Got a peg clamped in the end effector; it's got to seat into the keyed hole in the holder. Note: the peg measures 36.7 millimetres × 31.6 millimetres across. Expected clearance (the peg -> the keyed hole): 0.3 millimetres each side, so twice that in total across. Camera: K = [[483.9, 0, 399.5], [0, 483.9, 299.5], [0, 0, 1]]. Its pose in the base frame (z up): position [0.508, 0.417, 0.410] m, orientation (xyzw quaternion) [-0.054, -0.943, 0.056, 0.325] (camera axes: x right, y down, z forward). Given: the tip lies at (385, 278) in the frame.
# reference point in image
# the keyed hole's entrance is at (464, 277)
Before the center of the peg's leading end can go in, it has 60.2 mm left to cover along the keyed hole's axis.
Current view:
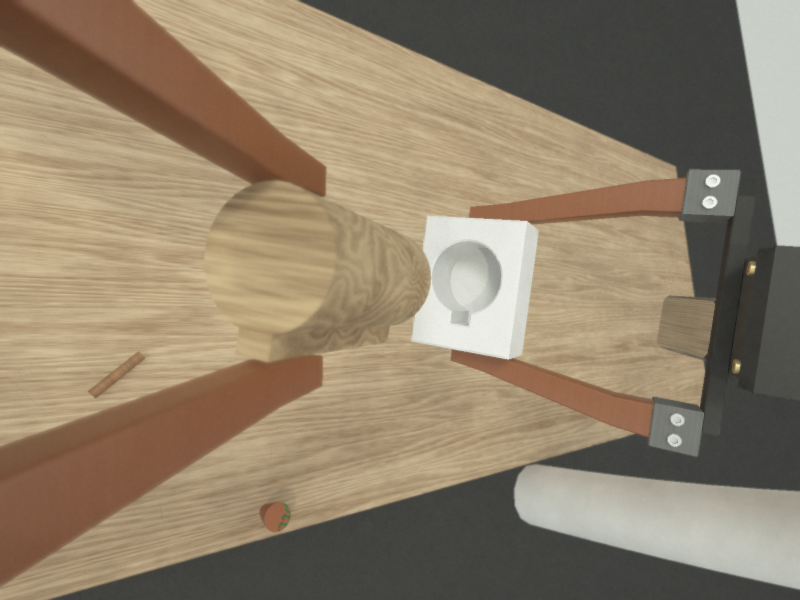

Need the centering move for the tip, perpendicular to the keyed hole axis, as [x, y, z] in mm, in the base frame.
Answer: [-3.3, -3.1, 6.8]
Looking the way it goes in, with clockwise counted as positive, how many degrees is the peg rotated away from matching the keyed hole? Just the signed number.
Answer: +1.7
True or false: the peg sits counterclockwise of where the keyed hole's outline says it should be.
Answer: False.
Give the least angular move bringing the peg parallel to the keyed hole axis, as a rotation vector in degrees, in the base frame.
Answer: [1, 7, -1]
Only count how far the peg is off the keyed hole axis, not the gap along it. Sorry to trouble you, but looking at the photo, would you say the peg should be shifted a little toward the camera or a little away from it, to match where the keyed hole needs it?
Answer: toward
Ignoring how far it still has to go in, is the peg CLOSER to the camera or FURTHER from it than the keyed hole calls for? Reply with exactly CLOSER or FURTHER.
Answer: FURTHER
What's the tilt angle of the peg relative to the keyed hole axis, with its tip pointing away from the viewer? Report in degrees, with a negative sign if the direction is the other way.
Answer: 6.9
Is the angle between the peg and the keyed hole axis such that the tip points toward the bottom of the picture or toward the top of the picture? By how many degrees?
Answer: Down, 1.2°
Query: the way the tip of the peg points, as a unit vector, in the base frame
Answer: [-0.84, 0.00, -0.54]
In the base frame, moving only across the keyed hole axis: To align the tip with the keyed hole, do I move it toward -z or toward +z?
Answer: +z
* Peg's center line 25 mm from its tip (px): (354, 273)
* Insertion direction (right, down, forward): [0.45, 0.02, 0.89]
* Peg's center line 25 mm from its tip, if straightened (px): (344, 273)
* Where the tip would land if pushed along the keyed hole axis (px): (449, 287)
